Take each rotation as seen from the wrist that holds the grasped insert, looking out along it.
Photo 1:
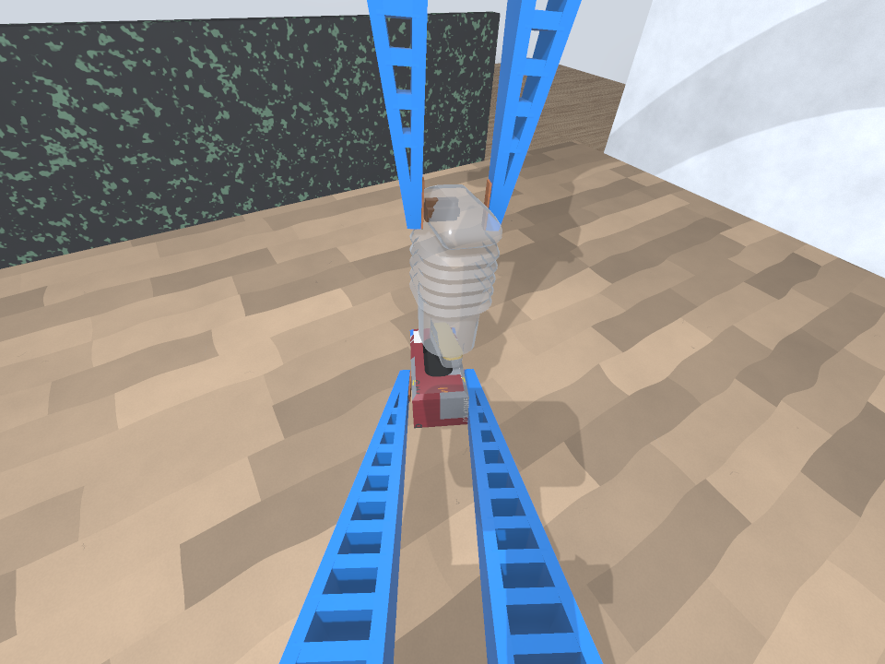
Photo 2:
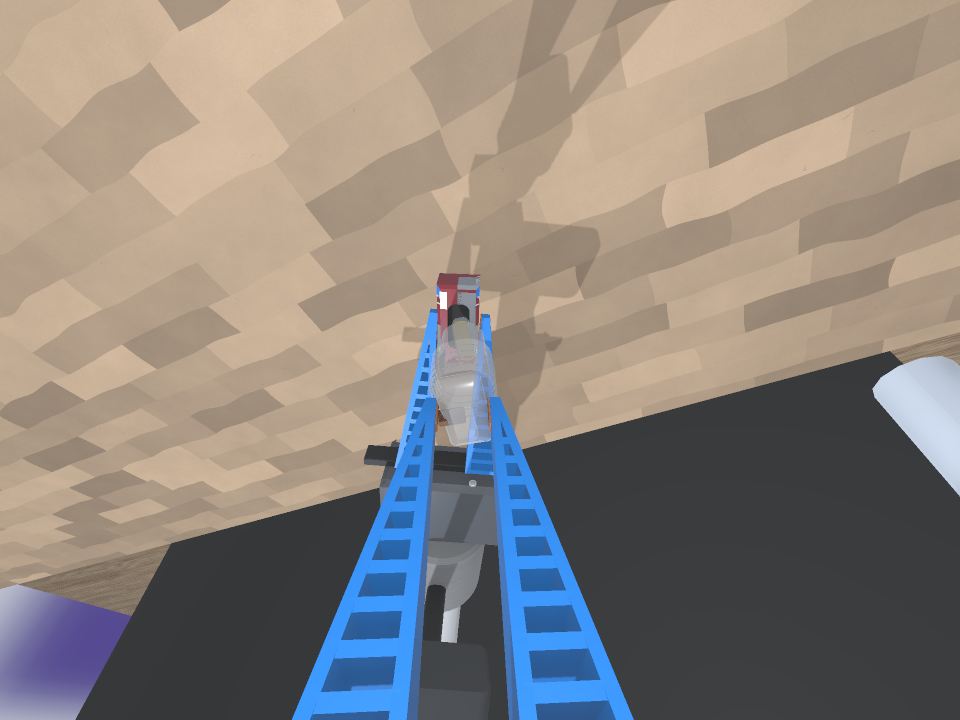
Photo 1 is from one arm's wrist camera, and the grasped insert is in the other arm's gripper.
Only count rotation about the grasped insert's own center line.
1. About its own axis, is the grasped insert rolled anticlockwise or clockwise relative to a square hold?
Anticlockwise

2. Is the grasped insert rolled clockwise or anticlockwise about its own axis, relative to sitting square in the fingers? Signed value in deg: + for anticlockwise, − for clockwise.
12
